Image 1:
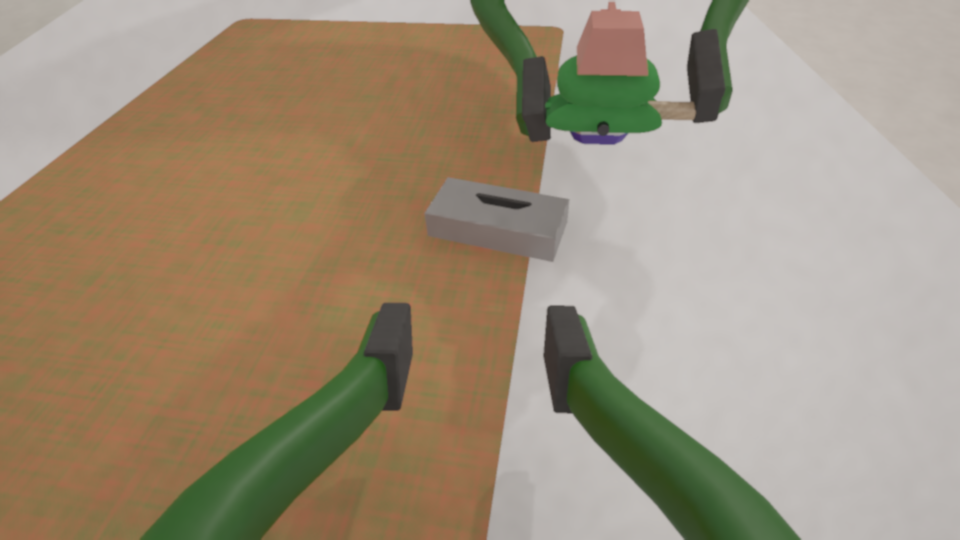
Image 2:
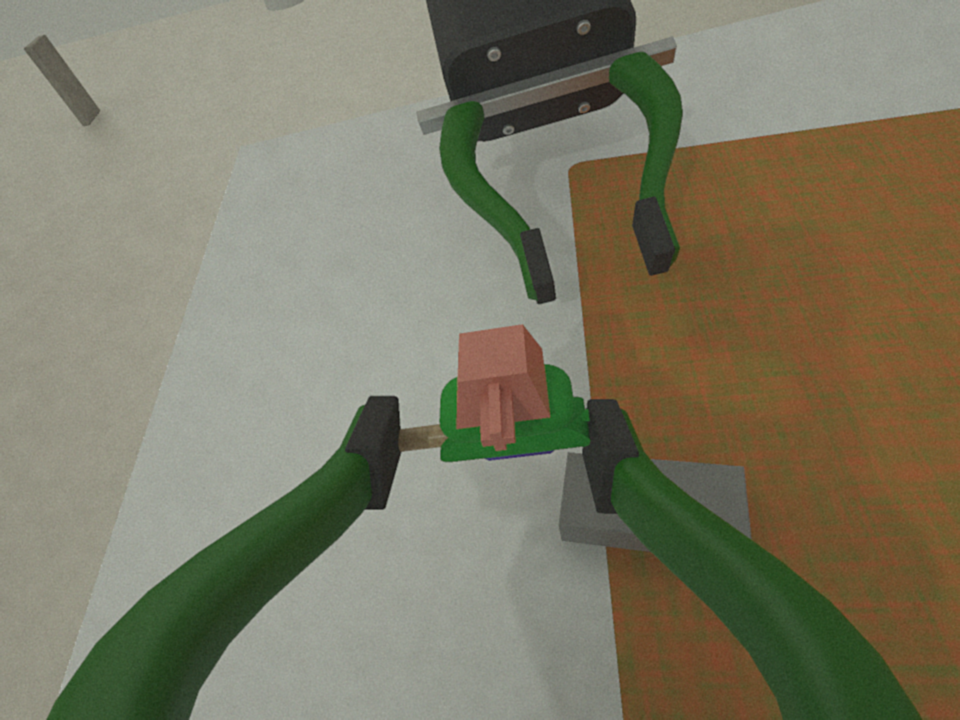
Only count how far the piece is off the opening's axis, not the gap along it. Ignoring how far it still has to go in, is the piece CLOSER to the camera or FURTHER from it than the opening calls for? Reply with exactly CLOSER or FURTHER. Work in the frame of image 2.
FURTHER
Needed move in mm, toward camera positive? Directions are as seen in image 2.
1.3 mm
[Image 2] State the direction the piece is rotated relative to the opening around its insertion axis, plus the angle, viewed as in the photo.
counterclockwise, 13°
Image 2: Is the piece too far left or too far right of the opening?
left
